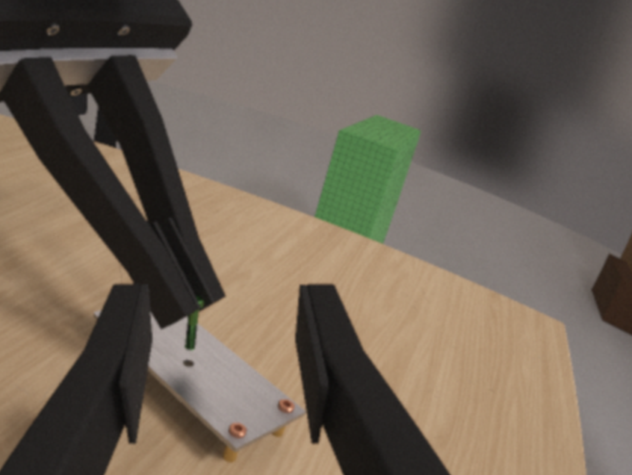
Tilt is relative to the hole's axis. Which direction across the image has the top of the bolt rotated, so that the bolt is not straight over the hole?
Left
